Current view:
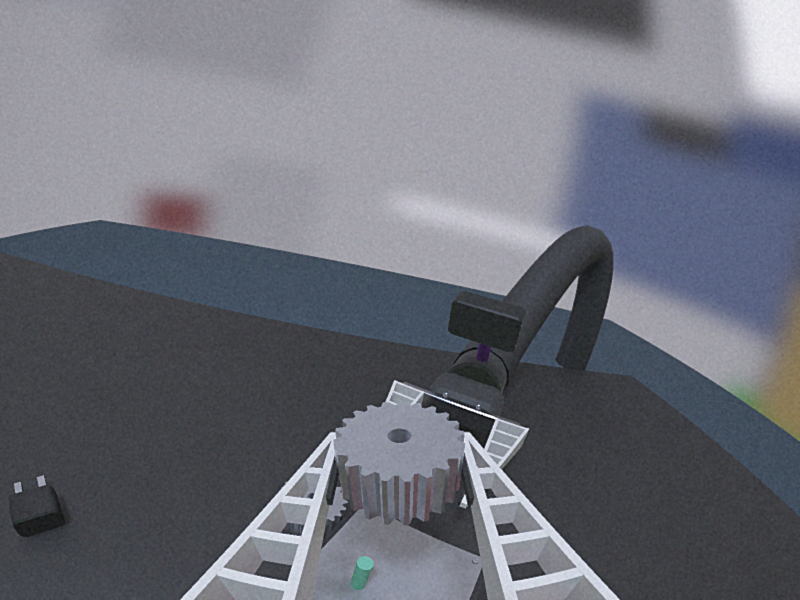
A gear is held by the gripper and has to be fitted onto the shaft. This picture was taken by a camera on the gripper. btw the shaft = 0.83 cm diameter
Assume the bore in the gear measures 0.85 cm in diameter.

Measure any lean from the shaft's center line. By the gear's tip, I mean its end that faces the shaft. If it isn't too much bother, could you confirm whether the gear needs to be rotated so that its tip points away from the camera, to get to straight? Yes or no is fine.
No
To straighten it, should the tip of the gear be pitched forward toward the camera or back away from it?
The tip should be pitched forward toward the camera.
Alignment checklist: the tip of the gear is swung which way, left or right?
right
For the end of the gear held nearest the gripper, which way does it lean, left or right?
left
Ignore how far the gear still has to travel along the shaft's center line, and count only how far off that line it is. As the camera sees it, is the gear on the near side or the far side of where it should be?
the far side
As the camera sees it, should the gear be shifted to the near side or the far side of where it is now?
the near side
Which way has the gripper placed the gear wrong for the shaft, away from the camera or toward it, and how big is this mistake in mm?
Away from the camera, 6.0 mm.
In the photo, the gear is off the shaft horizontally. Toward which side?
The right side
